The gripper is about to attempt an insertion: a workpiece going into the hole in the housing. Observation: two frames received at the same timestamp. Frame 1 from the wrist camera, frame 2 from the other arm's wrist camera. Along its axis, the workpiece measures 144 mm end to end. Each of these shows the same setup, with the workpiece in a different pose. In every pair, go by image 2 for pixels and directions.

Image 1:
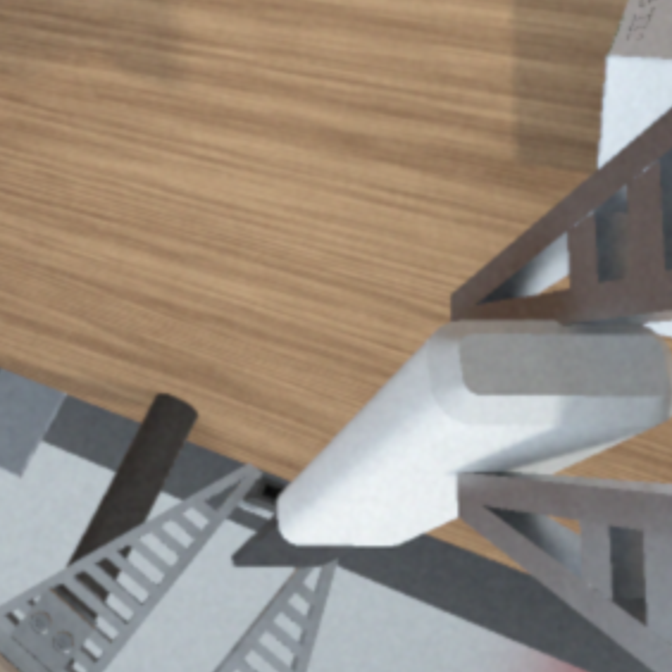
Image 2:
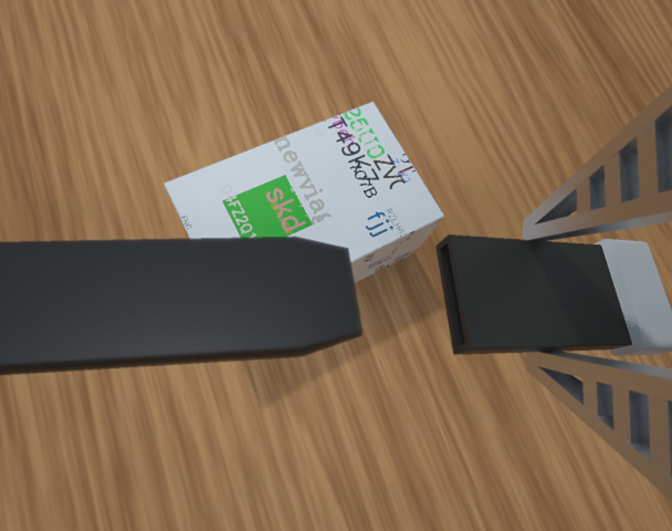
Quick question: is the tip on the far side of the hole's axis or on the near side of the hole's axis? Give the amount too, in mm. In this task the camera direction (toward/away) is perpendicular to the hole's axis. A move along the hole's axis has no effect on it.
near side, 18.4 mm
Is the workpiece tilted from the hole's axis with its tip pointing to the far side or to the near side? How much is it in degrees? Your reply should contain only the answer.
near side, 10 degrees
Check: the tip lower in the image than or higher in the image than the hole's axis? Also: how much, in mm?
higher, 0.5 mm
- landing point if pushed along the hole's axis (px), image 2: (511, 291)
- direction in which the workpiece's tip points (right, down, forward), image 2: [0.99, -0.03, 0.15]

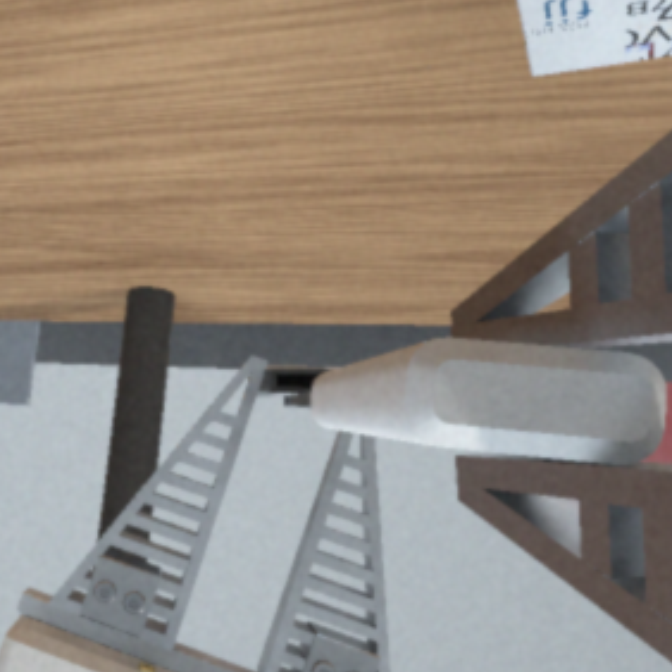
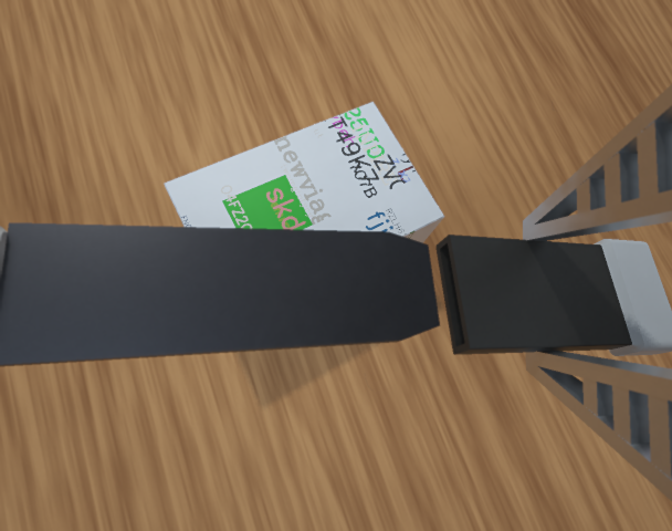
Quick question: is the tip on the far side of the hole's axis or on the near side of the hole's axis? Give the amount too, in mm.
near side, 5.5 mm
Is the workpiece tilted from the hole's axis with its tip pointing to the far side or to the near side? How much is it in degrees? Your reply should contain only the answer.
near side, 1 degree
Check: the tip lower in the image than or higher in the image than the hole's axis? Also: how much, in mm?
higher, 1.6 mm
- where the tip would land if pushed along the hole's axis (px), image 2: (466, 285)
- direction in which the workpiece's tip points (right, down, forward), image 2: [0.95, 0.00, 0.30]

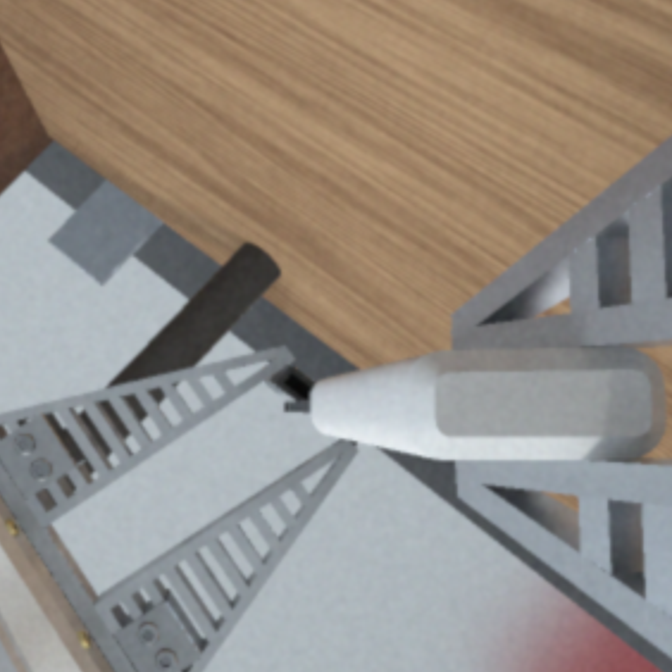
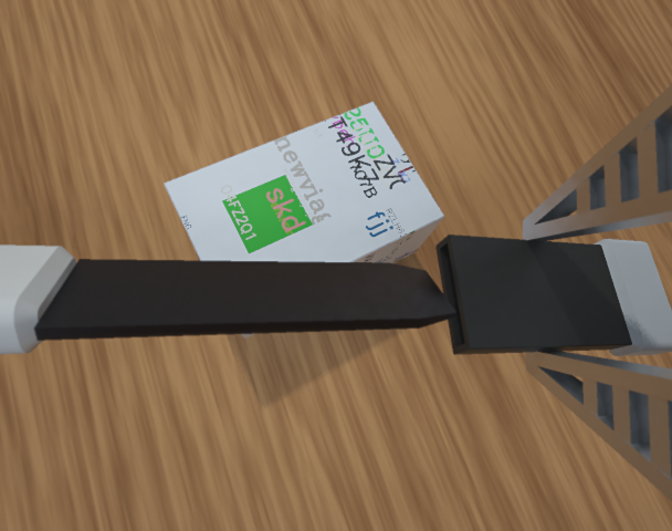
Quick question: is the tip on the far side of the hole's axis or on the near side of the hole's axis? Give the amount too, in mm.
near side, 0.2 mm
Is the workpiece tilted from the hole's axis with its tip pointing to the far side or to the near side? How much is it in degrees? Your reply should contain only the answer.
near side, 3 degrees
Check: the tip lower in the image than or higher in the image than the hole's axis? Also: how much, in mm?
higher, 0.2 mm
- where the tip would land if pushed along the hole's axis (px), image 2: (452, 292)
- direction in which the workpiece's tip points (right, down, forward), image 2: [0.96, 0.01, 0.26]

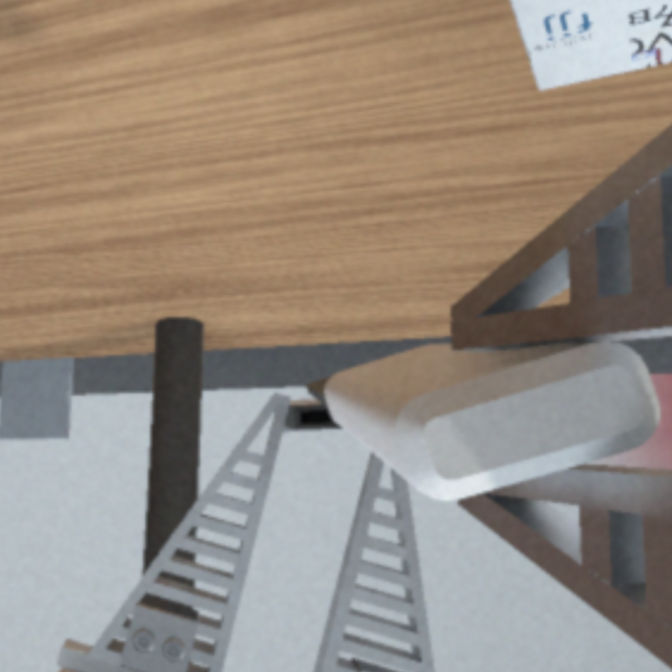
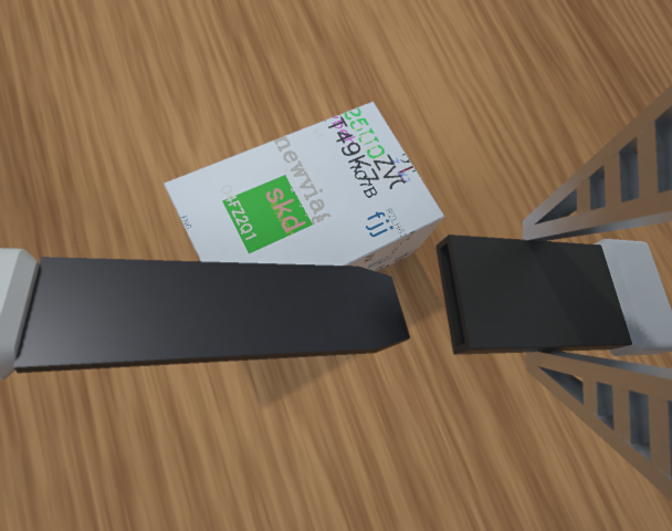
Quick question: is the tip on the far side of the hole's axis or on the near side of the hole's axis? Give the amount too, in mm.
far side, 9.4 mm
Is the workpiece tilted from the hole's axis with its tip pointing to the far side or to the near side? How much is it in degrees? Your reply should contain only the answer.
far side, 4 degrees
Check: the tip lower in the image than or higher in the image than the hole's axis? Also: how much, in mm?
lower, 3.0 mm
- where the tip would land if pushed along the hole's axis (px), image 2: (429, 307)
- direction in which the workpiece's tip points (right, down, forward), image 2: [0.92, 0.03, 0.38]

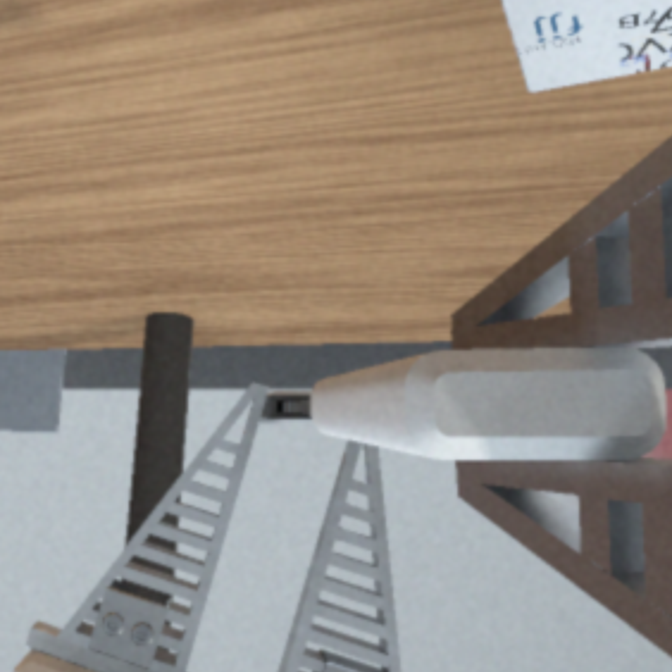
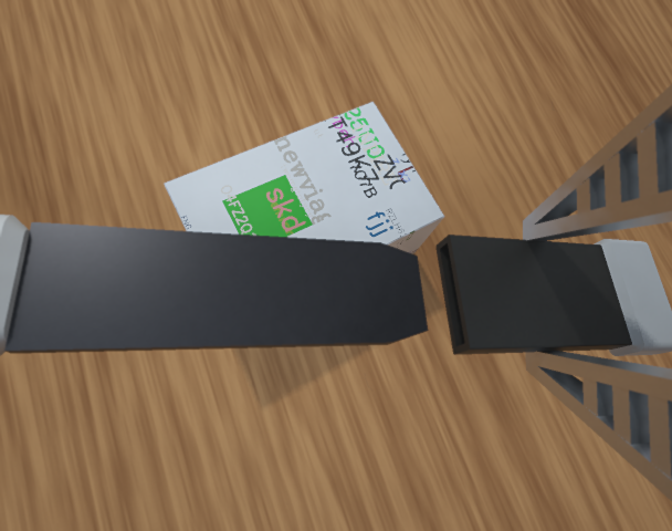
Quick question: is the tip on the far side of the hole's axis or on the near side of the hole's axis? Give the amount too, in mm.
0.0 mm
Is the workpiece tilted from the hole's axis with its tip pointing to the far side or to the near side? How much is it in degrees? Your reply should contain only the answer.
0 degrees
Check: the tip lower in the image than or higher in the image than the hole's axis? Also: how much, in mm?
0.0 mm
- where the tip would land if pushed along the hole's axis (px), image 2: (451, 293)
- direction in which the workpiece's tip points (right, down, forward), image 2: [0.95, 0.04, 0.31]
